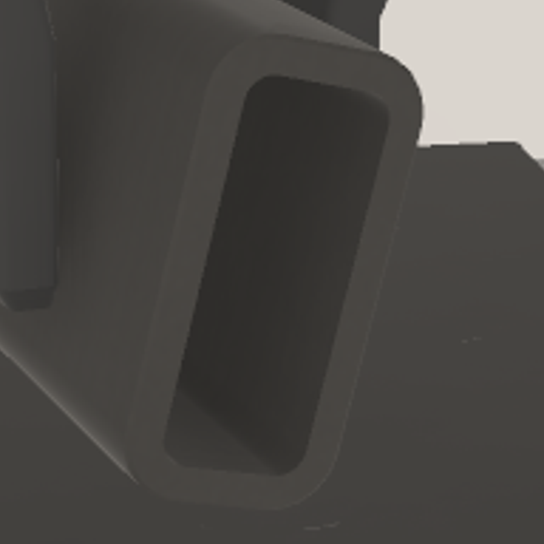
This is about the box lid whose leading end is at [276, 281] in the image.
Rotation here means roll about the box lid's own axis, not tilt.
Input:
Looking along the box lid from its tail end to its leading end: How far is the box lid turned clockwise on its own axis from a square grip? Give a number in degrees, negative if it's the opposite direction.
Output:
-14
